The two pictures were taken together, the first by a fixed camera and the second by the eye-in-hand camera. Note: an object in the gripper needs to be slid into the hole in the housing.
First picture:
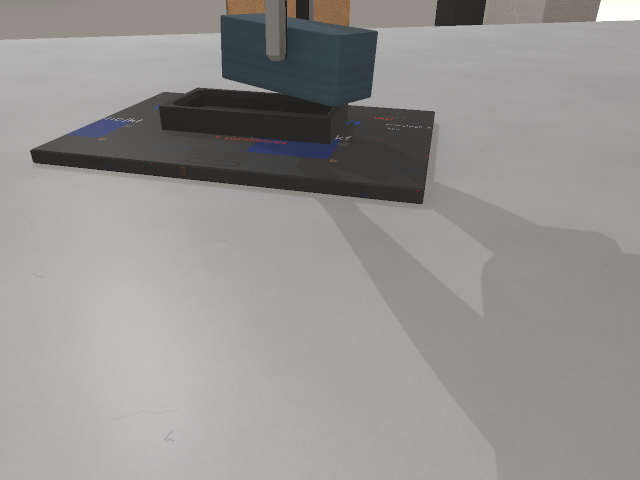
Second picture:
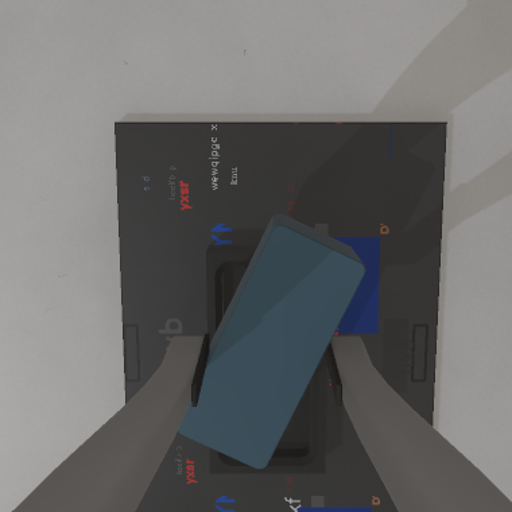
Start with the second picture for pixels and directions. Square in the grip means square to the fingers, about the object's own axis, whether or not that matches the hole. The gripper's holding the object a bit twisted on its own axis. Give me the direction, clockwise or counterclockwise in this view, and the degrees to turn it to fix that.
Counterclockwise, 26°
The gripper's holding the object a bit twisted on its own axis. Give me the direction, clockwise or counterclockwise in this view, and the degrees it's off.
Clockwise, 26°
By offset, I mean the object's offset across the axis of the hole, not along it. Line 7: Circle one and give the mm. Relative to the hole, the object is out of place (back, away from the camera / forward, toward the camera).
Forward, toward the camera, 14.5 mm
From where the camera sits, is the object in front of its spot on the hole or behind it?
in front
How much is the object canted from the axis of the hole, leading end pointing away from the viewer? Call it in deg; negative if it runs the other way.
3
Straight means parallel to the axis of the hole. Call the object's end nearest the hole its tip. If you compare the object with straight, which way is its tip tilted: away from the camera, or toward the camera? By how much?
Away from the camera, 3 degrees
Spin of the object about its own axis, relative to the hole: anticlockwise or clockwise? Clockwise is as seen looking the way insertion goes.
clockwise
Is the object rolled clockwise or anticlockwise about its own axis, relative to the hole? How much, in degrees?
26 degrees clockwise
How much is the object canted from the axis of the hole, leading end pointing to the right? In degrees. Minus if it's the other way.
0
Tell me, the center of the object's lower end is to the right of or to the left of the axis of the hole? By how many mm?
0.7 mm right
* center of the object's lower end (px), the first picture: (293, 86)
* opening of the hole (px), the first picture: (257, 101)
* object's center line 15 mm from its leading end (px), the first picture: (295, 43)
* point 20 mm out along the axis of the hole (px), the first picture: (254, 45)
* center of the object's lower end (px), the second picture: (269, 323)
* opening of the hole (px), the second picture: (267, 366)
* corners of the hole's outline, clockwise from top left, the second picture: (221, 266), (313, 266), (311, 460), (223, 460)
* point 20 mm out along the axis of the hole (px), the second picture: (267, 398)
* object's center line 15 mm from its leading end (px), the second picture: (269, 341)
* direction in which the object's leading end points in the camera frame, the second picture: [0.00, -0.13, 0.99]
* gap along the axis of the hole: 6.5 mm
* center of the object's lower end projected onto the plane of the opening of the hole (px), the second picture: (269, 315)
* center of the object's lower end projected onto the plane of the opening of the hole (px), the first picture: (294, 104)
